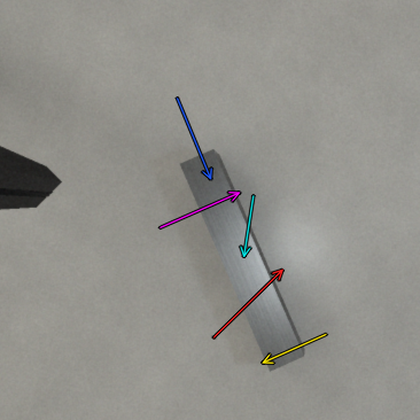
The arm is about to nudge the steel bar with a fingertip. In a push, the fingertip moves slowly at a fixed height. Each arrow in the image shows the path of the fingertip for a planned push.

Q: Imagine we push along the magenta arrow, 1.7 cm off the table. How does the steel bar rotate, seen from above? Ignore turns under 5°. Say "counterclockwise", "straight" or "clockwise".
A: clockwise
